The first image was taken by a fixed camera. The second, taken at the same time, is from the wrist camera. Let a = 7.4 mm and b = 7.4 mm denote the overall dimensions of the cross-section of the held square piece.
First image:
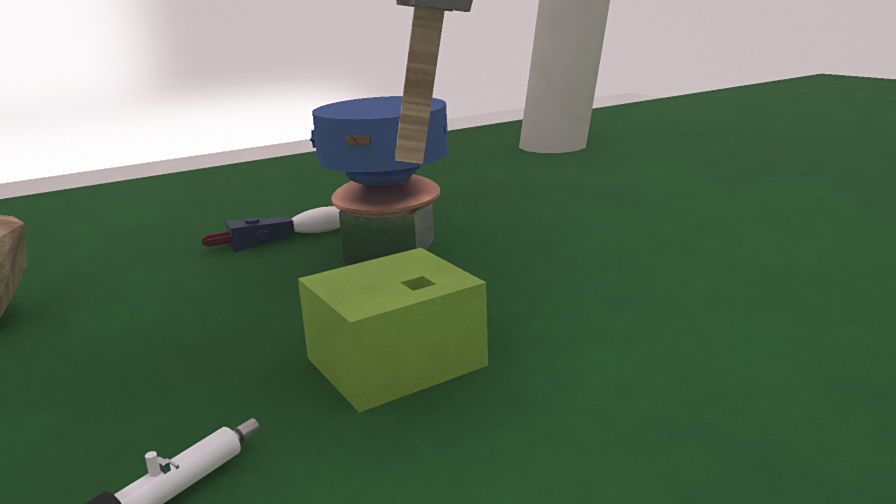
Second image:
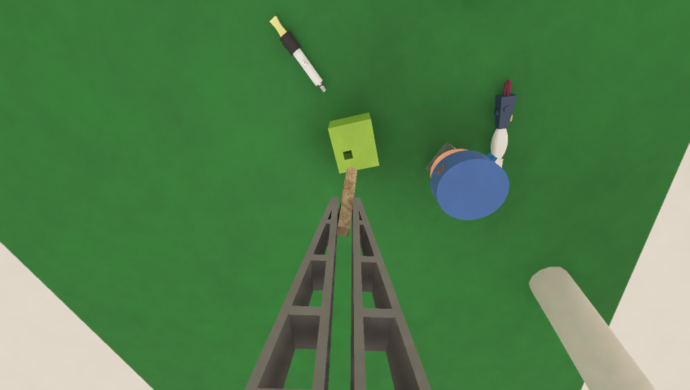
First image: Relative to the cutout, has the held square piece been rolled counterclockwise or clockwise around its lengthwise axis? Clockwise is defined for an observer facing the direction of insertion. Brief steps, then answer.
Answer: Across its tip, its midline runs from (395, 157) to (422, 160)
Matched to the cutout, that would run from (396, 159) to (420, 159)
So it's rolled about 28° clockwise
=> clockwise

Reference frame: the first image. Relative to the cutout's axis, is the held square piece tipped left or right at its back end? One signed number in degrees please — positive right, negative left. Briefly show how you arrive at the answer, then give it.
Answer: Tip at (408, 159)
30 mm back along its center line: (424, 46)
If it were straight, that would be at (401, 44)
The difference has a component of 22.5 px right
At about 3.89 px/mm, that's 22.5 / 3.89 = 5.8 mm
Its back end leans asin(5.8 / 30) = 11° that way, so its tip points left
=> 11

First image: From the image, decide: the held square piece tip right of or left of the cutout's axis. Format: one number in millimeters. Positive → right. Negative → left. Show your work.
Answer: Tip at (408, 159), cutout at (418, 283)
Gap along the axis ≈ 35.5 mm
Pushed straight in, it lands at (416, 279)
Its miss has a component of 1.5 px left
Scale that way ≈ 3.47 px/mm
Offset = 1.5 / 3.47 = 0.4 mm
=> -0.4

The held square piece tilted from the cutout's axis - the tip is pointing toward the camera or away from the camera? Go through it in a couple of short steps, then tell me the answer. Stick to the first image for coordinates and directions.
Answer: If it were straight, the held square piece would be seen about 77° from end-on
It's seen about 76° from end-on
Its back end leans 77 - 76 = 1° toward the camera, so its tip points away from the camera
=> away

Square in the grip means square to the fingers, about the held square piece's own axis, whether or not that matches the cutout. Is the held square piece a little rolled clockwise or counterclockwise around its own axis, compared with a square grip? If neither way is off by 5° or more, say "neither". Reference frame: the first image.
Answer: clockwise

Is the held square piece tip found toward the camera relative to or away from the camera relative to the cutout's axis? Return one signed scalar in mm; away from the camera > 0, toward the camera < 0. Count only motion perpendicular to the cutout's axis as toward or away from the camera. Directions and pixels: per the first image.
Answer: 3.1

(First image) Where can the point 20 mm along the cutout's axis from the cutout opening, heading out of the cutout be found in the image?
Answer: (413, 216)

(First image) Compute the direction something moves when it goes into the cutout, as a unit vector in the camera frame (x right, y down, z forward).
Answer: [0.04, 0.94, 0.35]

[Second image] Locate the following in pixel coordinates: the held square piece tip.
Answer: (351, 171)

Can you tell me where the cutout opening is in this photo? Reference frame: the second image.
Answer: (347, 155)

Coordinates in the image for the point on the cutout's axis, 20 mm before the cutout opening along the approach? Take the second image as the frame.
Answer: (347, 163)

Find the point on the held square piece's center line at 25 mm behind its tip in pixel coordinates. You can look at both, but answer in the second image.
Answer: (348, 191)

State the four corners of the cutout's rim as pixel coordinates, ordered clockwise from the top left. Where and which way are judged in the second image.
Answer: (342, 151), (351, 150), (353, 158), (344, 160)

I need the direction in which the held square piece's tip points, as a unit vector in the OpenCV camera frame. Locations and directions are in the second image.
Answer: [0.09, -0.63, 0.77]

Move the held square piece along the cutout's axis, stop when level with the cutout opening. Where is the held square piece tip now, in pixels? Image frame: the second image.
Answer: (351, 155)

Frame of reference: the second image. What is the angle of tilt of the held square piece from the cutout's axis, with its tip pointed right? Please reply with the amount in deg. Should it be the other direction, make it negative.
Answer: 5

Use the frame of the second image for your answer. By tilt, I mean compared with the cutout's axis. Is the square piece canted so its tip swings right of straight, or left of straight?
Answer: Right
